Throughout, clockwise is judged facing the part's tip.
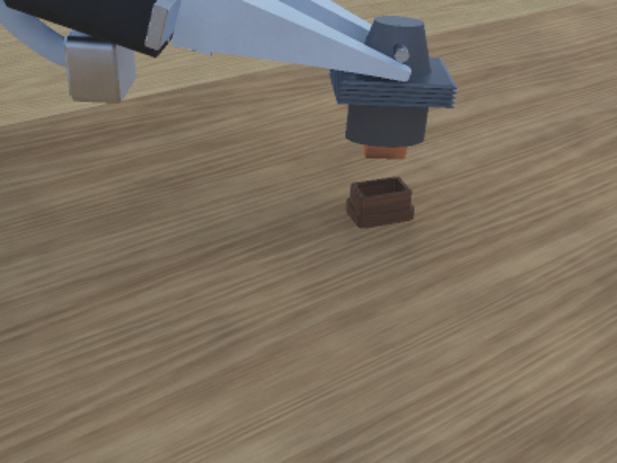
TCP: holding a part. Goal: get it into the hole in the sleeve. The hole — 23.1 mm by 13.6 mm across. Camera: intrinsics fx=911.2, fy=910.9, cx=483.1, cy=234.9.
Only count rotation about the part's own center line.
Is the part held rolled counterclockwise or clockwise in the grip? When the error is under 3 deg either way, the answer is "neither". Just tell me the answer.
clockwise
